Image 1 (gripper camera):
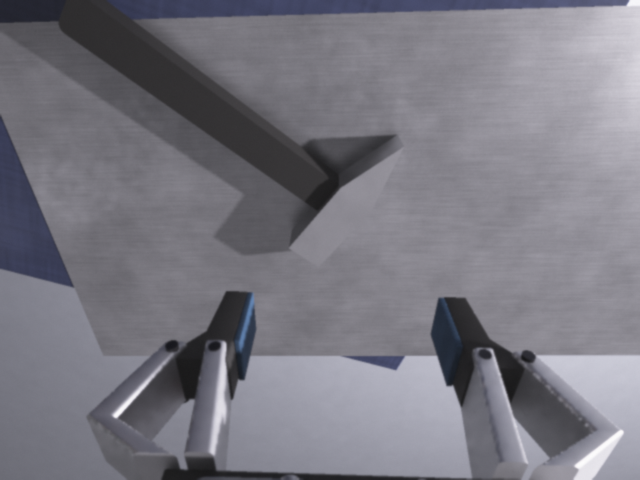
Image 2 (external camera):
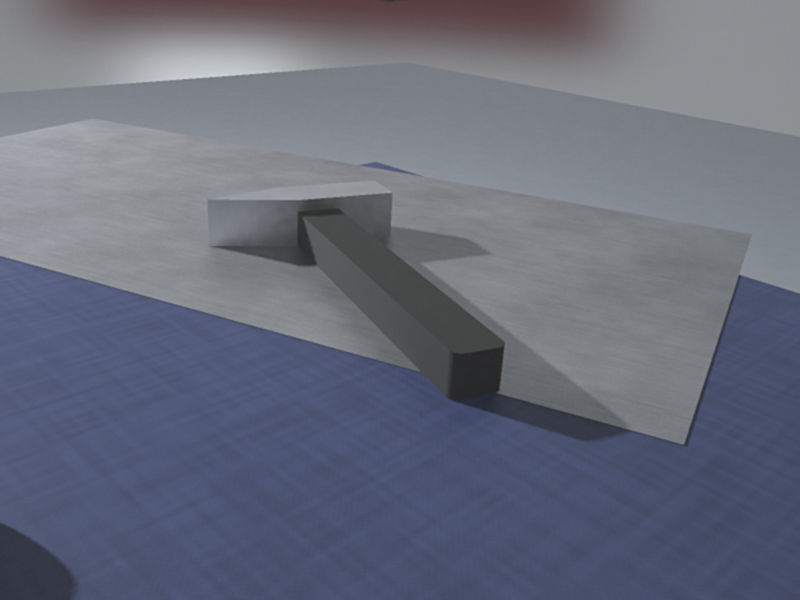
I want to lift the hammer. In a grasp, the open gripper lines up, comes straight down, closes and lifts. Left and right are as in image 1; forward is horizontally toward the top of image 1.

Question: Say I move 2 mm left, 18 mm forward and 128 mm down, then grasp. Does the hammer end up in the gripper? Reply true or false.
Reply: false
